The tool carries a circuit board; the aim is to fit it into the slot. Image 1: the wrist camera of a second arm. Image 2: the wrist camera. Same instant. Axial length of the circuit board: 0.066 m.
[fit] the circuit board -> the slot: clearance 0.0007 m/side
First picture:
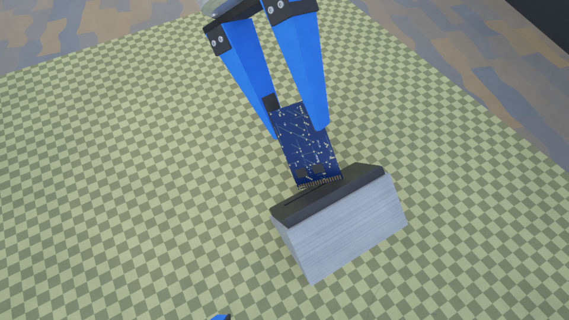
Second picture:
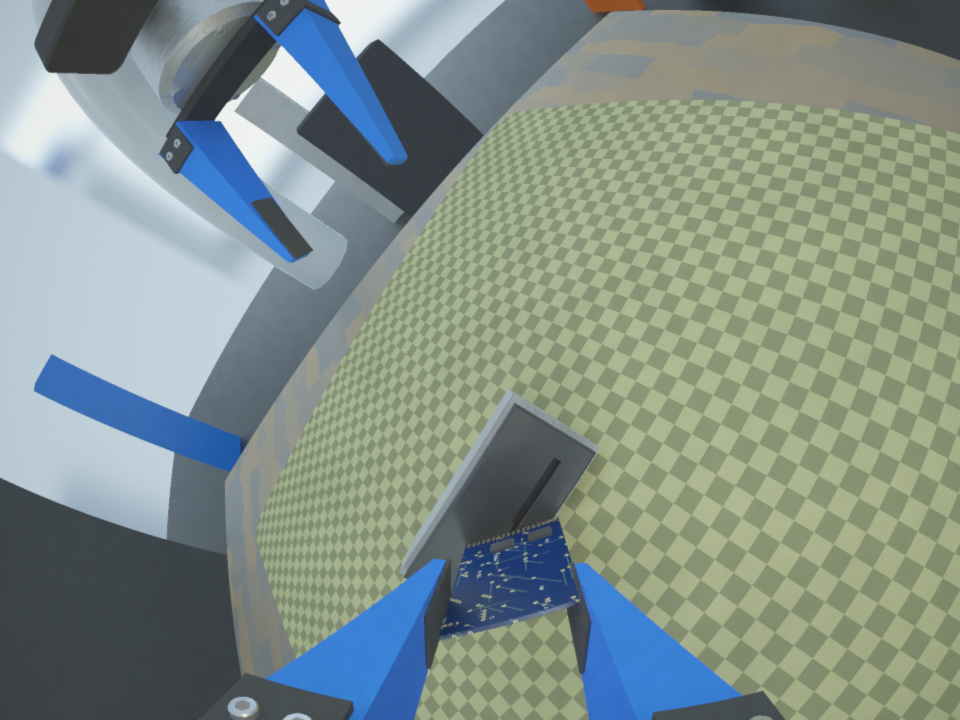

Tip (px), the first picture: x=320, y=184
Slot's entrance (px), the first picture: x=306, y=193
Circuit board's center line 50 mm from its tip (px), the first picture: x=298, y=125
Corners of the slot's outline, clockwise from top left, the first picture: x=283, y=204, x=326, y=181, x=327, y=182, x=285, y=205
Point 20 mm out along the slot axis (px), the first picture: x=296, y=170
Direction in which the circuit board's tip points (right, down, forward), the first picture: [0.36, 0.90, 0.26]
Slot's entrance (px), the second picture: x=530, y=502
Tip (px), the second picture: x=512, y=533
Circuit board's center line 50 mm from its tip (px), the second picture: x=510, y=592
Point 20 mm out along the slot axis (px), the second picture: x=534, y=519
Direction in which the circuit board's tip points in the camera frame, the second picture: [0.08, 0.04, 1.00]
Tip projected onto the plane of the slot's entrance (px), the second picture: x=512, y=532
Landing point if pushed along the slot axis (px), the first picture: x=320, y=185
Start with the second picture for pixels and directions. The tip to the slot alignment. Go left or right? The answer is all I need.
Right
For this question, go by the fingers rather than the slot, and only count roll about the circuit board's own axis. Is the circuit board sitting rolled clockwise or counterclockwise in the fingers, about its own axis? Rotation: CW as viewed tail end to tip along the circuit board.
Counterclockwise
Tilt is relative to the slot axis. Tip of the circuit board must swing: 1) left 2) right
1
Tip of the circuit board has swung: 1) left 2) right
2
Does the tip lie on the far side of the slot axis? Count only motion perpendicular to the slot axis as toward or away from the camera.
Yes
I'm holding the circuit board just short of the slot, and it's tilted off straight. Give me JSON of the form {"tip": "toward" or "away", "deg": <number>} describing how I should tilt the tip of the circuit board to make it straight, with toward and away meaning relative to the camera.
{"tip": "toward", "deg": 2}
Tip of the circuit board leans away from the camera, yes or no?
Yes
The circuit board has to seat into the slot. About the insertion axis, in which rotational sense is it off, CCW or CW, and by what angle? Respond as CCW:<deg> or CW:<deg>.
CW:39
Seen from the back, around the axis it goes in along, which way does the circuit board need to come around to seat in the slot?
Counterclockwise
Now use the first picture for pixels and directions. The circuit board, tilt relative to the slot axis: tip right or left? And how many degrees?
Left, 1 deg
